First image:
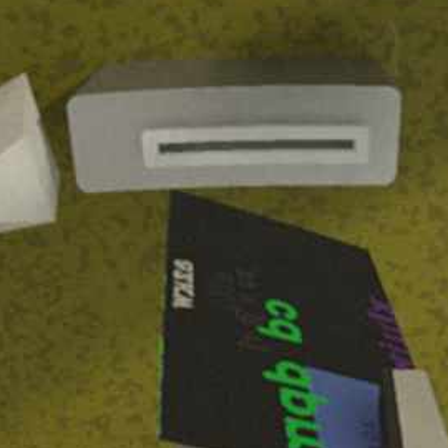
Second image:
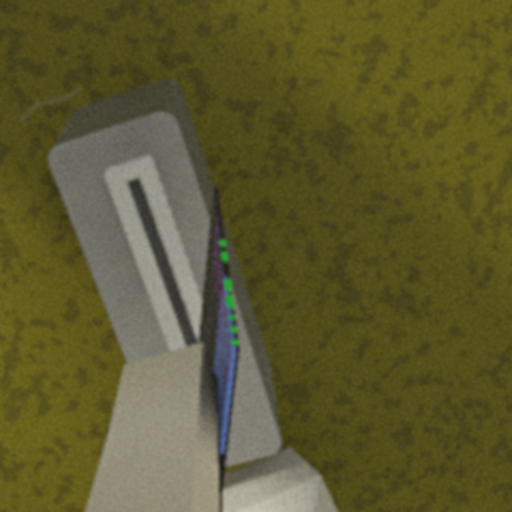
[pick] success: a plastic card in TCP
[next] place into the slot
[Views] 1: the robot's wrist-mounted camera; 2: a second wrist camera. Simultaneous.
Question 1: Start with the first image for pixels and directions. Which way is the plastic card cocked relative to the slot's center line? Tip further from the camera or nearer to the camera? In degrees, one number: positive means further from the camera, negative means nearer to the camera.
-2
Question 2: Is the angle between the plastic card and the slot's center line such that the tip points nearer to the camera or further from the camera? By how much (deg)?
nearer, 2°
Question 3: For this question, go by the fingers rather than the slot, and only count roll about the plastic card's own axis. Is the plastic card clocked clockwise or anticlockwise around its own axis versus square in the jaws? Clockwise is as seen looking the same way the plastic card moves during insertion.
clockwise
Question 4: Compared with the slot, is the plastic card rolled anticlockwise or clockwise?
clockwise
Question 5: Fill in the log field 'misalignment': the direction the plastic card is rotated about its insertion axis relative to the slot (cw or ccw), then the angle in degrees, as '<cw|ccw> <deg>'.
cw 23
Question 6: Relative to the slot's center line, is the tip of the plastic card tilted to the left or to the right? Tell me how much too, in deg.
left, 5°
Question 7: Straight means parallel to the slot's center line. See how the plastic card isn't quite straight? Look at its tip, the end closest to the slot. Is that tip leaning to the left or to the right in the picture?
Left
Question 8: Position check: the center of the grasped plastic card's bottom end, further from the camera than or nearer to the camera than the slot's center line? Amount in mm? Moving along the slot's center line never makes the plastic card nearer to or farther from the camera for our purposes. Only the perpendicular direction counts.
further, 8.9 mm
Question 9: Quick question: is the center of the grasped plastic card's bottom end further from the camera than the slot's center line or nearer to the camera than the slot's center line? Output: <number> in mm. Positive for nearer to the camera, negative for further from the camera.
-8.9
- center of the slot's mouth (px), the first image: [255, 145]
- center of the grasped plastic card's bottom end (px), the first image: [272, 220]
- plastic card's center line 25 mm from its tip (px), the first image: [283, 271]
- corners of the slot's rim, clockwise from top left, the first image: [156, 144], [354, 140], [354, 150], [157, 154]
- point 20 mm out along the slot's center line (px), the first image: [253, 171]
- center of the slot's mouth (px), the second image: [171, 289]
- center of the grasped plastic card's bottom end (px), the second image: [202, 317]
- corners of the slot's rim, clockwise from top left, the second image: [126, 183], [139, 179], [212, 386], [201, 389]
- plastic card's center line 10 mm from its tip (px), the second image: [203, 334]
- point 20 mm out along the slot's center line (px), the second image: [169, 326]
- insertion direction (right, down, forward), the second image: [-0.01, -0.57, 0.82]
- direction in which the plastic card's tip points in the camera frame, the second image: [-0.02, -0.48, 0.88]
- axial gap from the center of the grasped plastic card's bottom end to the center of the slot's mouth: 31.2 mm
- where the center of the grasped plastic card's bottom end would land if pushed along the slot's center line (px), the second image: [202, 260]
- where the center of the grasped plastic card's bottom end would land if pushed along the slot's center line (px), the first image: [272, 174]
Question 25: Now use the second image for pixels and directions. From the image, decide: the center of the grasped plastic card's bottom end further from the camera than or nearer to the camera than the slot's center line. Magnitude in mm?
nearer, 7.6 mm
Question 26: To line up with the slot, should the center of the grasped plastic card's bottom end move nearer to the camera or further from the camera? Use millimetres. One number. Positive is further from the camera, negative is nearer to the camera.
7.6
